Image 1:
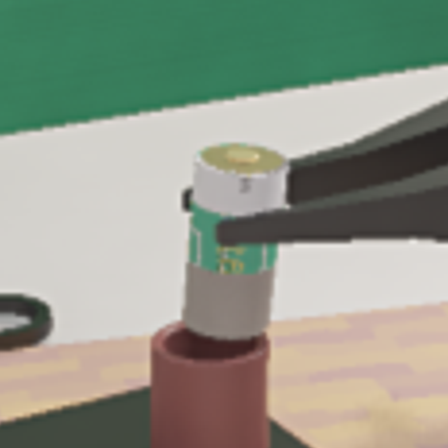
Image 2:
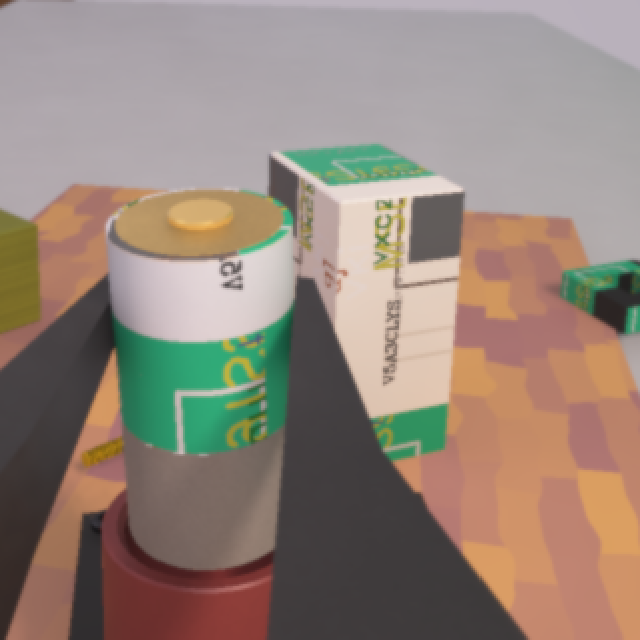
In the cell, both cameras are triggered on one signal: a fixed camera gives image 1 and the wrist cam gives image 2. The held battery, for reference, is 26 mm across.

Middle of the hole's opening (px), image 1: (209, 339)
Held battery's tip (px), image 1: (225, 321)
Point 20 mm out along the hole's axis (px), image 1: (210, 276)
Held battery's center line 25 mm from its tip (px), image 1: (233, 241)
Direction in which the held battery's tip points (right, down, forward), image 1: [-0.03, 0.85, 0.53]
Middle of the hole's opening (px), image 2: (211, 517)
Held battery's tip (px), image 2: (213, 512)
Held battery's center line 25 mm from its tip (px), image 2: (207, 374)
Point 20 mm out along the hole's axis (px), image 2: (212, 408)
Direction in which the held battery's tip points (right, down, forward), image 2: [0.00, 0.94, 0.34]
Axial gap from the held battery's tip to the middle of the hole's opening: 4.7 mm
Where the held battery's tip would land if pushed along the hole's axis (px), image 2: (213, 538)
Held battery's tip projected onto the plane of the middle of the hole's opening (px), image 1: (225, 335)
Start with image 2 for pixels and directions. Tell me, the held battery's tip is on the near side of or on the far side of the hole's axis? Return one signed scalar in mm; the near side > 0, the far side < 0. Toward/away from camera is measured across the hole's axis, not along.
5.4
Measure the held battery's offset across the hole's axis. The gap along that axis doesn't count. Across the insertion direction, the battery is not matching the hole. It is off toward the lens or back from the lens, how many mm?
Toward the lens, 5.4 mm.
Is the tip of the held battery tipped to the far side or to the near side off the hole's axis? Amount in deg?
Far side, 4°
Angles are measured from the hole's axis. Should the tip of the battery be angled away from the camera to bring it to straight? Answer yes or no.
no
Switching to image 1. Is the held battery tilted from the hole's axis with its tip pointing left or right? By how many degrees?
Left, 5°
